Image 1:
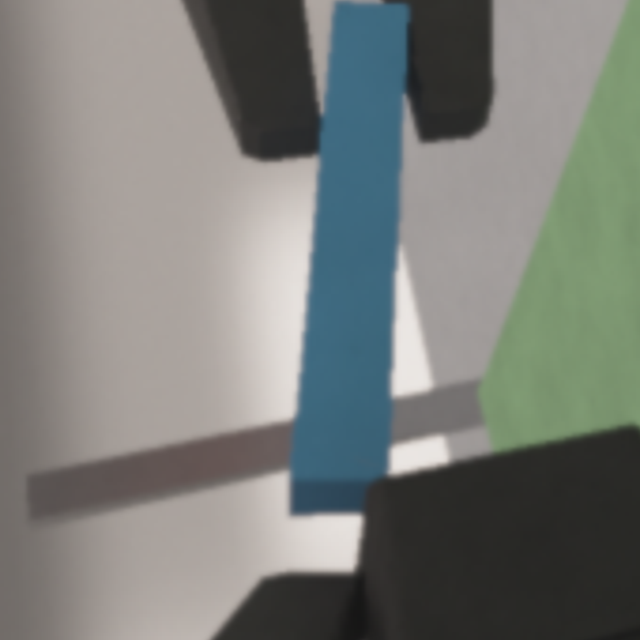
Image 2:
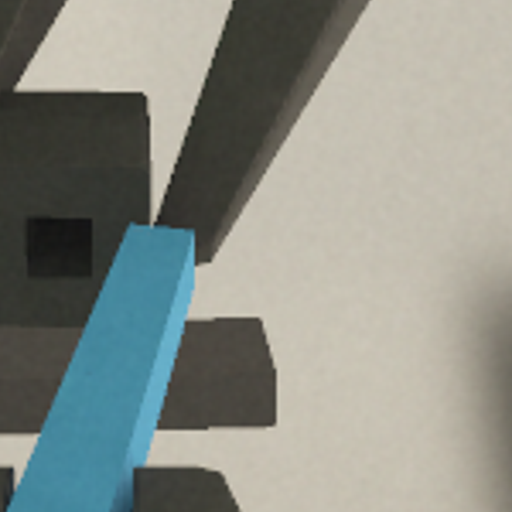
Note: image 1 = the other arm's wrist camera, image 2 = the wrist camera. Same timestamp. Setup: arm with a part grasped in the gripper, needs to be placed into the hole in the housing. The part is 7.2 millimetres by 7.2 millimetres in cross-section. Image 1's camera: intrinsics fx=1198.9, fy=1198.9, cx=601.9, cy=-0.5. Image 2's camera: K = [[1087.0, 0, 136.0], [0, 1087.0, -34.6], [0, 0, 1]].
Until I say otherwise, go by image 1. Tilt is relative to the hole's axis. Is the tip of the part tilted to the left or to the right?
The tip is tilted to the left.

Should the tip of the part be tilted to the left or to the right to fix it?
The tip should be tilted to the right.

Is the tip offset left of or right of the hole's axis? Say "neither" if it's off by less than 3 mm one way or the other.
Left

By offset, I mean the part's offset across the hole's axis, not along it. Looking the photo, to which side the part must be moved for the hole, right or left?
Right

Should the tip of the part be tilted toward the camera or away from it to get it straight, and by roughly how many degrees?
Away from the camera, 2°

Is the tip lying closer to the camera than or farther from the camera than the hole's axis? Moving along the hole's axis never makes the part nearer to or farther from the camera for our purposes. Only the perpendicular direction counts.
Closer

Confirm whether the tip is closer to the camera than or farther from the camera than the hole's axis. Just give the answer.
Closer

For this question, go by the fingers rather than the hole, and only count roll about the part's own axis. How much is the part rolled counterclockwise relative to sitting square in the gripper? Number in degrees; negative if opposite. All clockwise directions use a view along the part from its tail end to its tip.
0
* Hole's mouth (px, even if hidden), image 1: x=493, y=498
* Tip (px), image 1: x=337, y=498
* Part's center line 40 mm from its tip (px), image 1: x=365, y=77
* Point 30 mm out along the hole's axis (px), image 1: x=422, y=171
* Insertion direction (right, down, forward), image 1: [0.27, 0.75, -0.61]
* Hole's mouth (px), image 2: x=59, y=247
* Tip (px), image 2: x=161, y=256
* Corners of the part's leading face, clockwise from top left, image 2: x=129, y=223, x=195, y=230, x=193, y=289, x=129, y=282
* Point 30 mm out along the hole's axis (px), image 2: x=36, y=423
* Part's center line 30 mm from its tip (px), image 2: x=98, y=438
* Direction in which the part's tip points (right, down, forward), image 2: [0.20, -0.25, 0.95]
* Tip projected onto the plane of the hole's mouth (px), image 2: x=161, y=246
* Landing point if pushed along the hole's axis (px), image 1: x=342, y=530

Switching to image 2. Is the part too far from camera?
No

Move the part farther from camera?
Yes
